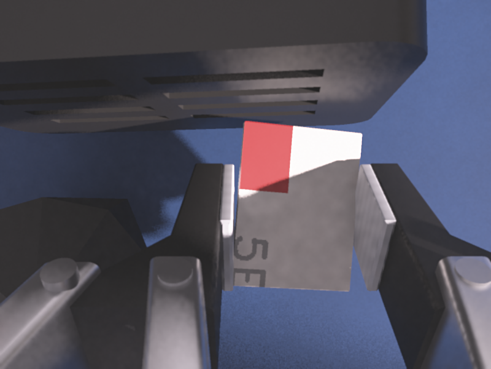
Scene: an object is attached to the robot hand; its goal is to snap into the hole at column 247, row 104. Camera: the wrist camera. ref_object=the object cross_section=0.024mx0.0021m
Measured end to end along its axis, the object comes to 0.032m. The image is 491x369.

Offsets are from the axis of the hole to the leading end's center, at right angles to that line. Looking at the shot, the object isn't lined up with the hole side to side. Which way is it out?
Right

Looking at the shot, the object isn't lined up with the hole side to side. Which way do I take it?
Left

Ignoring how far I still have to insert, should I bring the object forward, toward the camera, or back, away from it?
I should bring it forward.

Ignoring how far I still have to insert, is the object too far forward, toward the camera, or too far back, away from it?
It's too far back.

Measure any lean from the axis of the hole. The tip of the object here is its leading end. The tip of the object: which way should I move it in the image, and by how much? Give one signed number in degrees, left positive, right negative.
5.4°
